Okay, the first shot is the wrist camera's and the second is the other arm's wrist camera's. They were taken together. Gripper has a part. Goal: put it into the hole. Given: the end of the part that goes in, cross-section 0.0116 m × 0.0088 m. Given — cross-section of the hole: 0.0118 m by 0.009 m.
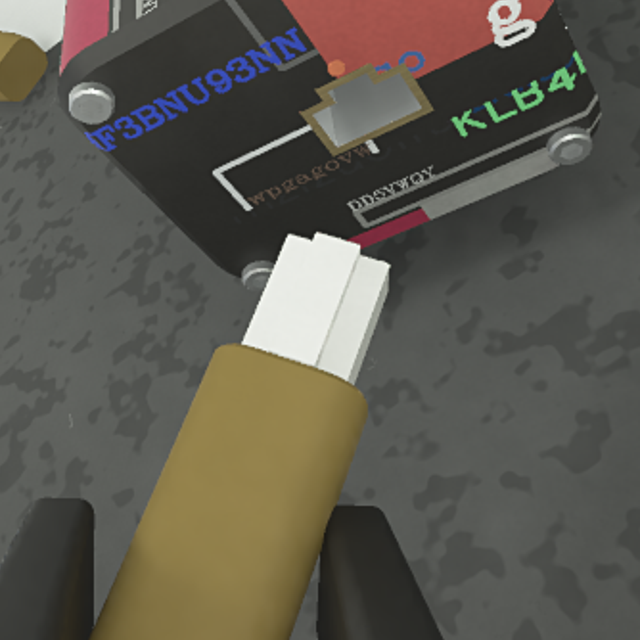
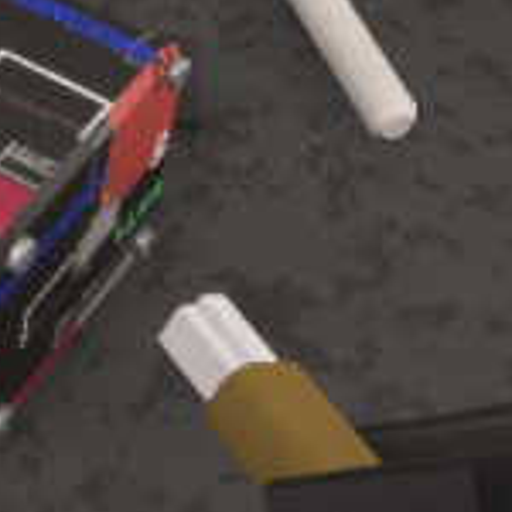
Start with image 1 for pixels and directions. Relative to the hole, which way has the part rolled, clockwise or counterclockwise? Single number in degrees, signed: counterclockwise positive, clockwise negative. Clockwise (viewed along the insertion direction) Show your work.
Across its tip, its midline runs from [290, 247] to [389, 277]
Matched to the hole, that would run from [297, 260] to [384, 263]
So it's rolled about 28° clockwise
Answer: -28
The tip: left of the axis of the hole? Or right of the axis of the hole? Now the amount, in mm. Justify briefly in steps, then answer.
Tip at [339, 261], hole at [367, 111]
Gap along the axis ≈ 21.1 mm
Pushed straight in, it lands at [318, 133]
Its miss has a component of 52.0 px left
Scale that way ≈ 8.1 px/mm
Offset = 52.0 / 8.1 = 6.4 mm
Answer: left, 6.4 mm
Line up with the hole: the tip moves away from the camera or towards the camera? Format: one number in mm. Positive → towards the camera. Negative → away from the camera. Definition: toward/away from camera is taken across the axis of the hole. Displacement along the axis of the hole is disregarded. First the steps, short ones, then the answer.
Image 1: tip at [339, 261], hole at [367, 111]
Image 2: tip at [193, 321], hole at [97, 233]
Let g be the gap along the axis, d the offset away from image 1's camera, and s the offset to the right in image 1
s ≈ -6.4 mm
In image 1 it looks 15.7 mm out along the axis: 0.68 g + 0.73 d + 0.03 s = 15.7
In image 2 it looks 19.2 mm out along the axis: 0.97 g + 0.14 d + 0.22 s = 19.2
Solving: g = 20.9 mm, d = 2.3 mm
Answer: +2.3
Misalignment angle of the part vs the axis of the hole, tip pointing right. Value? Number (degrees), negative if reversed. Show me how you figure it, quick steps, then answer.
Tip at [339, 261]
30 mm back along its center line: [239, 514]
If it were straight, that would be at [379, 512]
The difference has a component of 143.4 px left
At about 10.45 px/mm, that's 143.4 / 10.45 = 13.7 mm
Its back end leans asin(13.7 / 30) = 27° that way, so its tip points right
Answer: +27
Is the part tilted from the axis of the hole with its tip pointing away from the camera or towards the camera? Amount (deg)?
towards, 8 degrees
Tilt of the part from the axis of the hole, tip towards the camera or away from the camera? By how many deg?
towards, 8 degrees
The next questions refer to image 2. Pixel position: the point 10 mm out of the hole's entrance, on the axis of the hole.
[152, 262]
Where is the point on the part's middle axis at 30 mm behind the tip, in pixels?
[307, 461]
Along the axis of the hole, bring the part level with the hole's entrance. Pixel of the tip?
[75, 259]
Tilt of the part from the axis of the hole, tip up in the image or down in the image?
up
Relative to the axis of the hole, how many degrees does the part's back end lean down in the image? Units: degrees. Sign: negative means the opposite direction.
+20
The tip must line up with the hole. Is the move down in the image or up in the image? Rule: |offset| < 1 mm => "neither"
up
